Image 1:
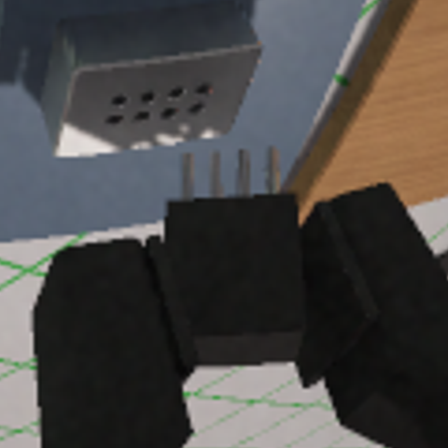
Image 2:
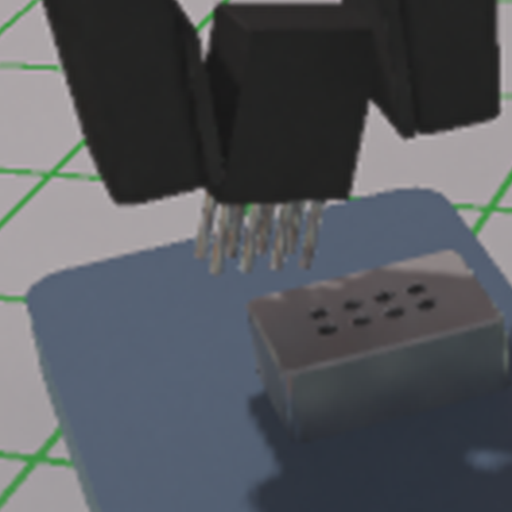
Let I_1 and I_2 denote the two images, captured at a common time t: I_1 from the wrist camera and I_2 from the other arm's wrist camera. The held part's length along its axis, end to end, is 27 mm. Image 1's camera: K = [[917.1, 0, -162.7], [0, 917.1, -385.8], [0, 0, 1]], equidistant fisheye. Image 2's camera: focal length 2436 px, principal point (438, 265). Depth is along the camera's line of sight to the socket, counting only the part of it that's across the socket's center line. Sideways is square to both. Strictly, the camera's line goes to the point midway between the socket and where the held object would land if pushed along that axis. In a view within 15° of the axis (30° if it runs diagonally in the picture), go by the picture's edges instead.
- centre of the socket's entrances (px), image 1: (159, 106)
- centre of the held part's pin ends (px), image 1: (228, 162)
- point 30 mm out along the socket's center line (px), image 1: (240, 317)
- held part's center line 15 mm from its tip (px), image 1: (229, 259)
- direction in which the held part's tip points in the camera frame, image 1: [0.29, -0.28, 0.91]
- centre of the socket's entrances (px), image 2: (372, 308)
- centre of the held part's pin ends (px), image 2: (253, 261)
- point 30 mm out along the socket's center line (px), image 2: (335, 43)
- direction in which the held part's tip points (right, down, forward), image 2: [-0.20, 0.89, 0.41]
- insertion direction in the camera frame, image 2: [0.11, 0.86, 0.49]
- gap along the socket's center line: 4 mm
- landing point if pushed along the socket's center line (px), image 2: (259, 294)
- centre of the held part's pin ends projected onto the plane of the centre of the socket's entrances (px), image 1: (218, 138)
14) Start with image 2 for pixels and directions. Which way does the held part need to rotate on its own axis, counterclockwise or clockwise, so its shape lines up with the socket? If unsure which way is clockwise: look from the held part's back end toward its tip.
clockwise
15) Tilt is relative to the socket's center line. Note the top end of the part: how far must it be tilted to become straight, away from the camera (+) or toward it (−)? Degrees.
-3.0°
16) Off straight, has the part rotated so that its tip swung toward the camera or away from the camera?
Toward the camera
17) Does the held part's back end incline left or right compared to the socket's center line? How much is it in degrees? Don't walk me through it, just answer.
18.1° right
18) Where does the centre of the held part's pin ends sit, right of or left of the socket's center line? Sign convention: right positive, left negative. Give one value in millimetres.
-11
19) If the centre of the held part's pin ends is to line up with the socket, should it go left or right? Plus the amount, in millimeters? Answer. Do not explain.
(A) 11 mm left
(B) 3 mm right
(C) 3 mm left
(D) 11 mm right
D
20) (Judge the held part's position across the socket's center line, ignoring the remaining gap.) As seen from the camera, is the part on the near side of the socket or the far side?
far
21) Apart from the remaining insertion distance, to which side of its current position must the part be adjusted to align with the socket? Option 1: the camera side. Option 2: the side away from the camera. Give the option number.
1
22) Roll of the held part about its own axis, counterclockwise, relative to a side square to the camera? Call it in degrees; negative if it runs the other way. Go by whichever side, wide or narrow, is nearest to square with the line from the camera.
31.3
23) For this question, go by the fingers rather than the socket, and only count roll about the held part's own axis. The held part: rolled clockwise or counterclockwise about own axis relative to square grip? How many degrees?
12.6° counterclockwise
